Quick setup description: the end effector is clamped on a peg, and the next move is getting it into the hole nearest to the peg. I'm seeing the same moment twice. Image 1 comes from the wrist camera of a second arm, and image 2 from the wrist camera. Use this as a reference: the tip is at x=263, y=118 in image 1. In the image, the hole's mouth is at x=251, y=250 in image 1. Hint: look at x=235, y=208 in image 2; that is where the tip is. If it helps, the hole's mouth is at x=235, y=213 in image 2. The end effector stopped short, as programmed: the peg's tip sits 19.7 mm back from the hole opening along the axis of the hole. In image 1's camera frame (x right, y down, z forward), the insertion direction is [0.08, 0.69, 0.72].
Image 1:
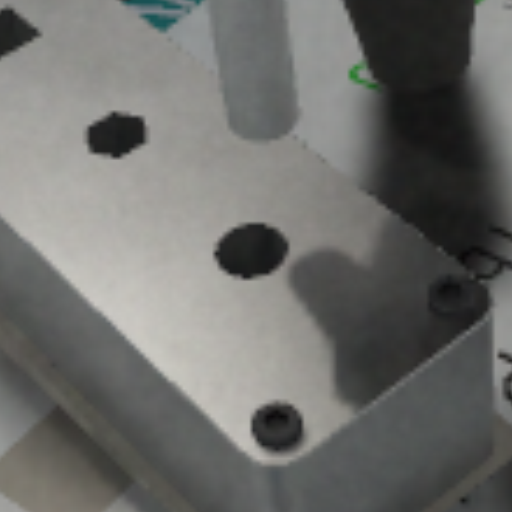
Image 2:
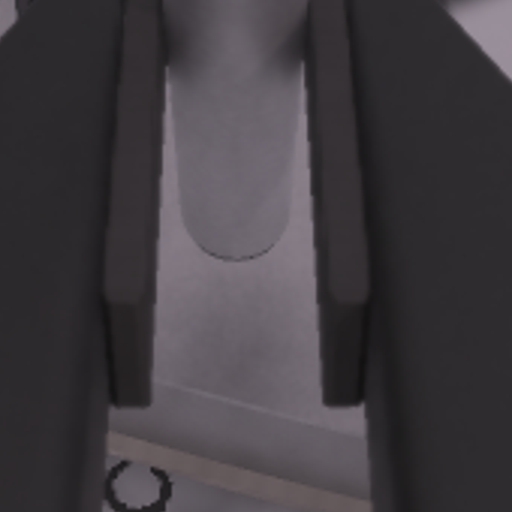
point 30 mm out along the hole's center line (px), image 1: x=225, y=92
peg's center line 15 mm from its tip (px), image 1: x=250, y=33
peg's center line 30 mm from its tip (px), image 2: x=235, y=61
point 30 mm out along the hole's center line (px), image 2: x=235, y=91
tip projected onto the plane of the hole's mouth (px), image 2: x=235, y=276
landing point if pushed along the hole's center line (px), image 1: x=278, y=219
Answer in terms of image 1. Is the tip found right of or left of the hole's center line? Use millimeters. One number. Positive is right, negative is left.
4.4
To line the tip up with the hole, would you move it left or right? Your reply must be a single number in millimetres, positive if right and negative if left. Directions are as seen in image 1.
-4.4
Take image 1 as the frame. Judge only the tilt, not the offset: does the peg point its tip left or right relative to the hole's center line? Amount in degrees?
0°
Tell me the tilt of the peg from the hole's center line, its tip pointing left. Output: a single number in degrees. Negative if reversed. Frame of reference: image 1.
0
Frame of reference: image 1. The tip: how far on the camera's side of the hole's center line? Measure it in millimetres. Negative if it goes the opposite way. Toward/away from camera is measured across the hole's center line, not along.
-5.0
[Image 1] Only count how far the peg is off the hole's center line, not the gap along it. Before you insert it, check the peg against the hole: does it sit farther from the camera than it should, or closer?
Farther
